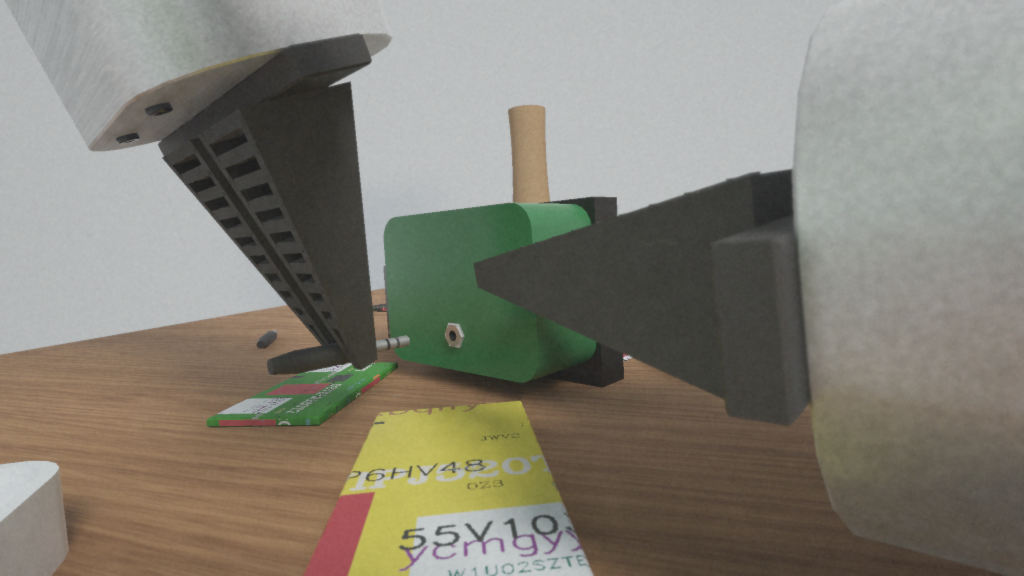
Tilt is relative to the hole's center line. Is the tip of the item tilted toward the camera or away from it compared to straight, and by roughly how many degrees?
Toward the camera, 2°
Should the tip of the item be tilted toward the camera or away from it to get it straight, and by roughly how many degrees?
Away from the camera, 2°
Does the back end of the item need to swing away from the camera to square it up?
No
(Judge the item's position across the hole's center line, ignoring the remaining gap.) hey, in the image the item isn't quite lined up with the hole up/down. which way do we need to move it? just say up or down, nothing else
down
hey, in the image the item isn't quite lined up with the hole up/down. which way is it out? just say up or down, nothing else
up
